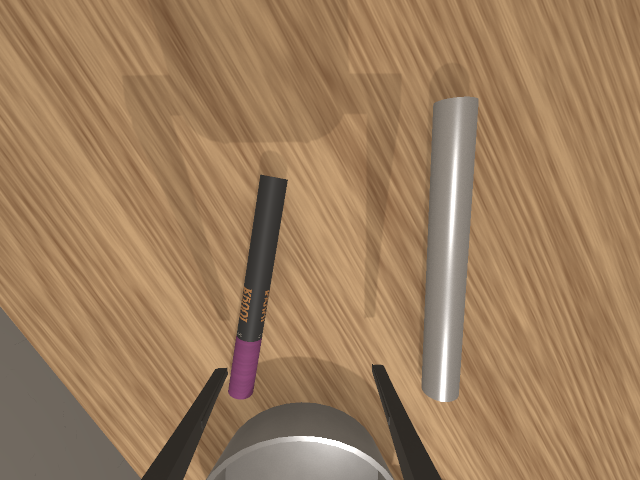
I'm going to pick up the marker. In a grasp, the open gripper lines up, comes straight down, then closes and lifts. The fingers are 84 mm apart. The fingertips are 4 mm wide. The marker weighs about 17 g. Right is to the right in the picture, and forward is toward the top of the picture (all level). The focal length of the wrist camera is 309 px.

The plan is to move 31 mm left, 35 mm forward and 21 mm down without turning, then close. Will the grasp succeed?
Yes.

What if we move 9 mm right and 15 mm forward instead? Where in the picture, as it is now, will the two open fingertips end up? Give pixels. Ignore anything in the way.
[241, 346] and [387, 343]
